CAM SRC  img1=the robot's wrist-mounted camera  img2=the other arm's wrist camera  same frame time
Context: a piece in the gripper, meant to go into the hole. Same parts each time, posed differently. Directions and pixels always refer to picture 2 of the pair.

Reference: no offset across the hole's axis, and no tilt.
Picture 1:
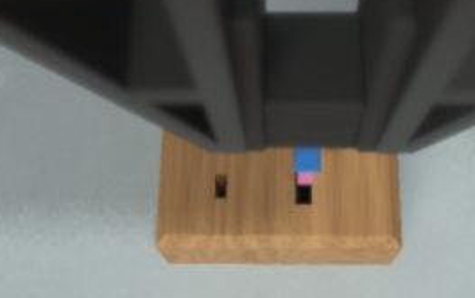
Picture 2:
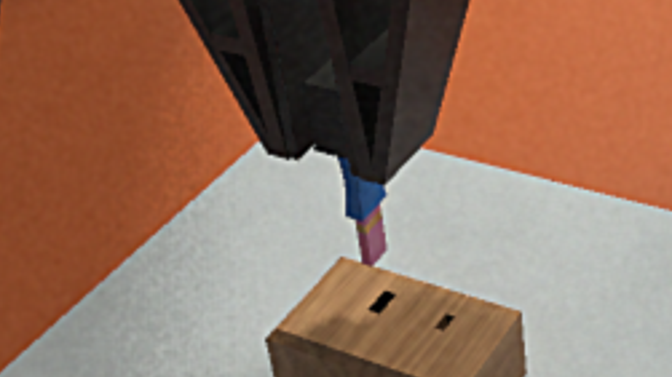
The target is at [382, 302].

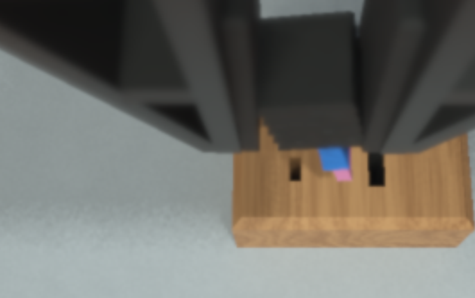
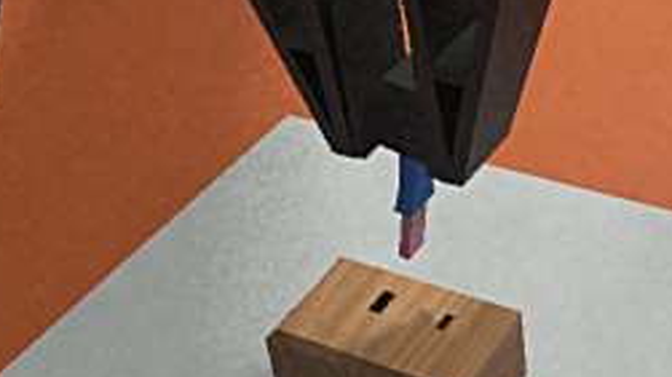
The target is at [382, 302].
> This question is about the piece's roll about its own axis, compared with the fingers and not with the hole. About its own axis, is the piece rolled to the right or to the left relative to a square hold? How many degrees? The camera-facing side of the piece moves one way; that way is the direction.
0 degrees

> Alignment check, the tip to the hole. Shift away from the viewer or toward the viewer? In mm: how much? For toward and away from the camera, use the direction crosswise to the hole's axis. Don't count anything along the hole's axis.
Away, 1.4 mm

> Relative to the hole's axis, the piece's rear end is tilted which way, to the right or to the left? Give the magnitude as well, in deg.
Right, 9 degrees

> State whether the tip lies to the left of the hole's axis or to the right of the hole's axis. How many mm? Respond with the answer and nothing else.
Right, 6.3 mm
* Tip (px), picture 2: [411, 250]
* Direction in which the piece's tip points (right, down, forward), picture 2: [-0.06, 0.81, 0.58]
